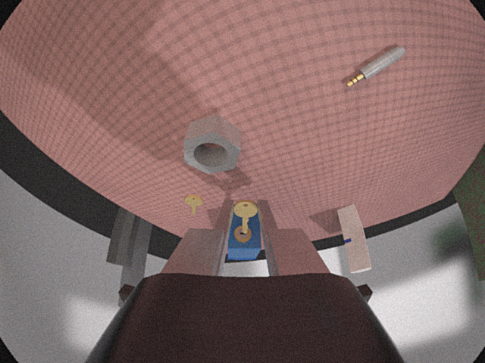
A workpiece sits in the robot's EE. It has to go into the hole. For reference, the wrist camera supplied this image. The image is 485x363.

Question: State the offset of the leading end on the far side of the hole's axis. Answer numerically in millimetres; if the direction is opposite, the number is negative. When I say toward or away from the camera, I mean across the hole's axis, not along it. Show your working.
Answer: Leading end at [245, 232], hole at [242, 233]
Gap along the axis ≈ 8.9 mm
Pushed straight in, it lands at [245, 235]
Its miss has a component of 1.3 px closer to the camera
Scale that way ≈ 0.79 px/mm
Offset = 1.3 / 0.79 = 1.6 mm
Answer: -1.6

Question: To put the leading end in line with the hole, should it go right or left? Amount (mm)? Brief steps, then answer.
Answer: Leading end at [245, 232], hole at [242, 233]
Gap along the axis ≈ 8.9 mm
Pushed straight in, it lands at [245, 235]
Its miss has a component of 2.5 px right
Scale that way ≈ 0.85 px/mm
Offset = 2.5 / 0.85 = 2.9 mm
Answer: left, 2.9 mm

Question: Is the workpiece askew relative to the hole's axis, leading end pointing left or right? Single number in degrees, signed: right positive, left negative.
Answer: +6

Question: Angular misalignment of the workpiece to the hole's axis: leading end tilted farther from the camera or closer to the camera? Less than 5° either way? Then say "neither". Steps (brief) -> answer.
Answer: If it were straight, the workpiece would be seen about 19° from end-on
It's seen about 34° from end-on
Its rear end leans 34 - 19 = 15° farther from the camera, so its leading end points closer to the camera
Answer: closer

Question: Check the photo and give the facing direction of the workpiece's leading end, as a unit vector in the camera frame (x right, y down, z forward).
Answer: [0.00, 0.77, 0.64]

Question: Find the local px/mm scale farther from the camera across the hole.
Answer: 0.8
